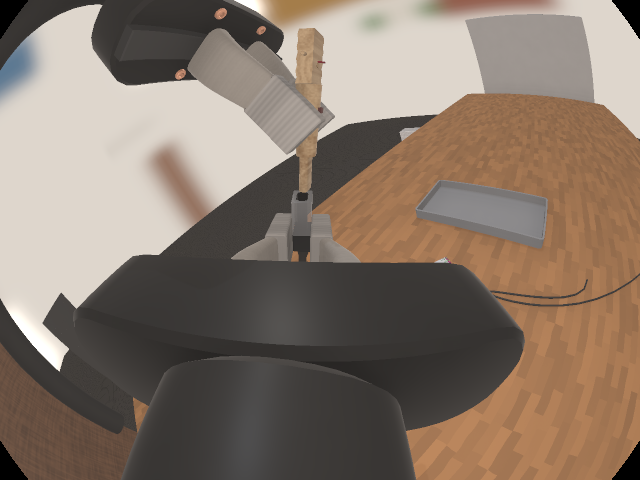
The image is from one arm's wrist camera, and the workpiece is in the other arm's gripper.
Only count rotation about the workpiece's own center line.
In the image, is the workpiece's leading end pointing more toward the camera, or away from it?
Away
